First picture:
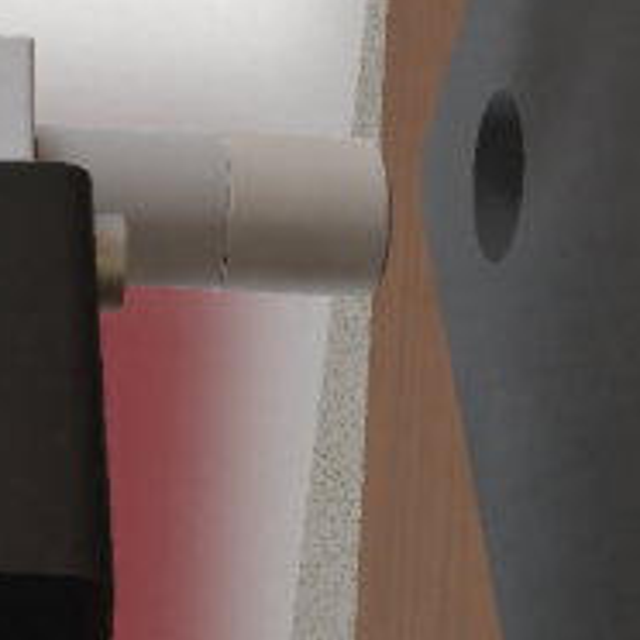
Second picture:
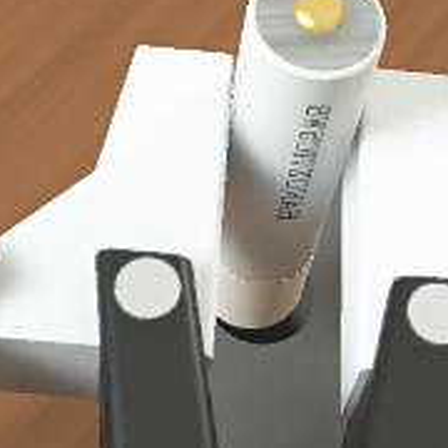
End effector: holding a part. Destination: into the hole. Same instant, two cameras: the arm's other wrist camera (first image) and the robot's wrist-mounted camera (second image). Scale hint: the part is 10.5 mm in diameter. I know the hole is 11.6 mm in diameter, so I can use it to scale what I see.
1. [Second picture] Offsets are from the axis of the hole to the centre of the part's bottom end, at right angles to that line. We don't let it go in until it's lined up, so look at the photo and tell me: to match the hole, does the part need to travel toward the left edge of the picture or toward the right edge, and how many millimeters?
Toward the right edge, 1.3 mm

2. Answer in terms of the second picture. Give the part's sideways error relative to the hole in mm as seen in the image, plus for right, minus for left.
-1.3 mm

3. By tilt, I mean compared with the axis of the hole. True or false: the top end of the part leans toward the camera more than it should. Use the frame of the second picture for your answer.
True

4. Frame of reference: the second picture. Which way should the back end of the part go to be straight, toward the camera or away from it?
Away from the camera, by 2°.

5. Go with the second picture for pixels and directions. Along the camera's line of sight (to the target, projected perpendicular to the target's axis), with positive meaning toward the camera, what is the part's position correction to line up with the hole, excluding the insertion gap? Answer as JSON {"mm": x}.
{"mm": -3.1}

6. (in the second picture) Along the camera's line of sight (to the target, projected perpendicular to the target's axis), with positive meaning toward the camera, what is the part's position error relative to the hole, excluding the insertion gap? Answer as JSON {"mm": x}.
{"mm": 3.1}

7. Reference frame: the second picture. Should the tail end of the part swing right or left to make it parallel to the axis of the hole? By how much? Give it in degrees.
left, 1 deg

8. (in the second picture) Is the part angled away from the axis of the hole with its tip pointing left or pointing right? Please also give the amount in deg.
left, 1 deg
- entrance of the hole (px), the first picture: [497, 175]
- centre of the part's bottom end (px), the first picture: [372, 218]
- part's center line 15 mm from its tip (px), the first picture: [145, 206]
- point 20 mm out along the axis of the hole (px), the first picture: [192, 152]
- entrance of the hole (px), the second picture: [260, 293]
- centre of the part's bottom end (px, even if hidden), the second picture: [249, 280]
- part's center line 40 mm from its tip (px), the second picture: [309, 48]
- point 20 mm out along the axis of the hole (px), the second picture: [282, 192]
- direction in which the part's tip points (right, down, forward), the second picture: [-0.12, 0.61, 0.78]
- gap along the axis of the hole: 7.9 mm
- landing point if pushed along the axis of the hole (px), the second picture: [241, 317]
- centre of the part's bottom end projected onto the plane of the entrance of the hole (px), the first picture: [495, 227]
